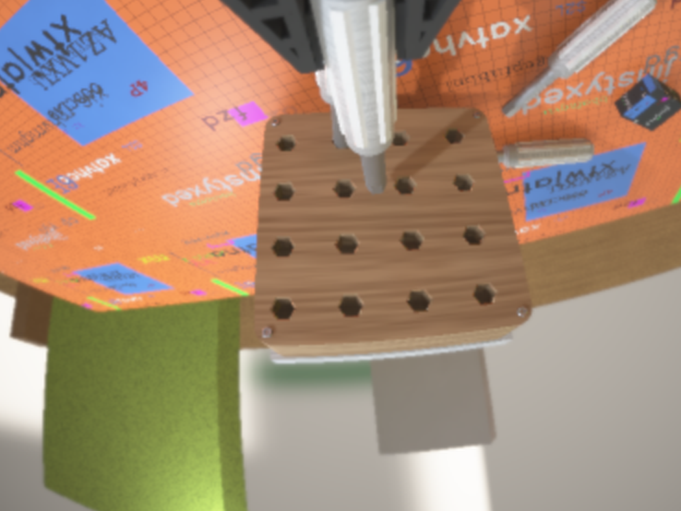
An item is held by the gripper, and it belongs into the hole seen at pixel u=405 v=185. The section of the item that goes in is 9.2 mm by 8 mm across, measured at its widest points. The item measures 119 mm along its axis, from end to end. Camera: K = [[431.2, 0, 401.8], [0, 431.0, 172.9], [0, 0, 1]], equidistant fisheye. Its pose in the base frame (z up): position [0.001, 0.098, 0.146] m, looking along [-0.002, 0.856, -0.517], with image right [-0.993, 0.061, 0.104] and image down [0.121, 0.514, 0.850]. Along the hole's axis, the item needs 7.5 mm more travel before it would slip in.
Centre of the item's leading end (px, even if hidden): (376, 185)
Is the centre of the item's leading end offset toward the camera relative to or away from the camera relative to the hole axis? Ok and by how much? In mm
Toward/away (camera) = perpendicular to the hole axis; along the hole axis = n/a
Toward, 6.2 mm
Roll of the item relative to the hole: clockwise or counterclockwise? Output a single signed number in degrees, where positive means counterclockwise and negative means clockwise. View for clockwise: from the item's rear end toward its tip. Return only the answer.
+3
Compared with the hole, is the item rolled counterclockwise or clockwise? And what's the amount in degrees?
Counterclockwise, 3°
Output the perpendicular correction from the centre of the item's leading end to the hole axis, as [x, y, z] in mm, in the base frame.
[-13.7, 1.9, -3.8]
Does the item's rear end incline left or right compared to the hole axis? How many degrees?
Left, 3°
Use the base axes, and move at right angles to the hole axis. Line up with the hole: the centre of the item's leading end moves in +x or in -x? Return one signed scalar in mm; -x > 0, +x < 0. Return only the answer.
+13.7
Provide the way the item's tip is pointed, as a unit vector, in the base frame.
[0.05, 0.99, -0.13]
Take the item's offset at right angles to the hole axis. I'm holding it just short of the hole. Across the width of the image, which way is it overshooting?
To the left.
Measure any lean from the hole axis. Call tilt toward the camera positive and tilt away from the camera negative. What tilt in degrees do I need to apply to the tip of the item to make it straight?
+8°
